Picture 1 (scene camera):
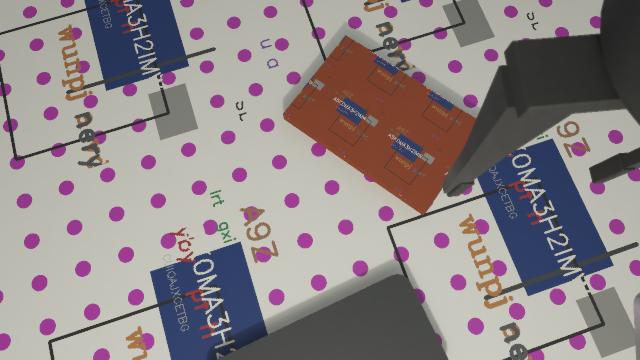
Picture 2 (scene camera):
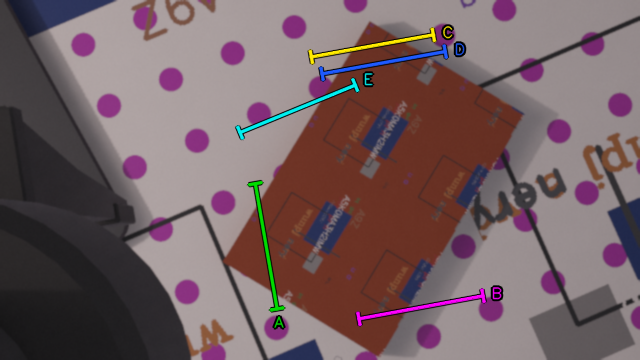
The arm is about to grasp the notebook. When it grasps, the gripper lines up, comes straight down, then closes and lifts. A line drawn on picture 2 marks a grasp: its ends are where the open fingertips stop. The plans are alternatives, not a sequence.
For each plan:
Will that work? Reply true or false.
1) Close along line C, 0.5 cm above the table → false
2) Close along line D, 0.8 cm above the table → false
